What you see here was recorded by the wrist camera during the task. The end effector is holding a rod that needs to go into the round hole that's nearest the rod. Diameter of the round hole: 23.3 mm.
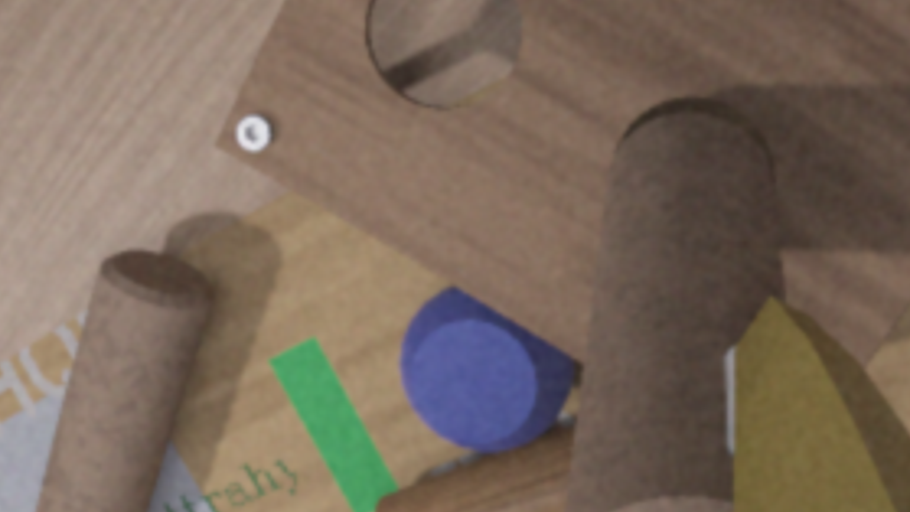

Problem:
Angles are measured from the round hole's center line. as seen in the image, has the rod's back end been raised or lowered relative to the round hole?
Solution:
it's been lowered.

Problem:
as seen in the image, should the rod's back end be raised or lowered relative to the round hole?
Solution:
it should be raised.

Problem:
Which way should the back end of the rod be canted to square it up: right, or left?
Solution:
It should be canted left.

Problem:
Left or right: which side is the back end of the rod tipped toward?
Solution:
Right
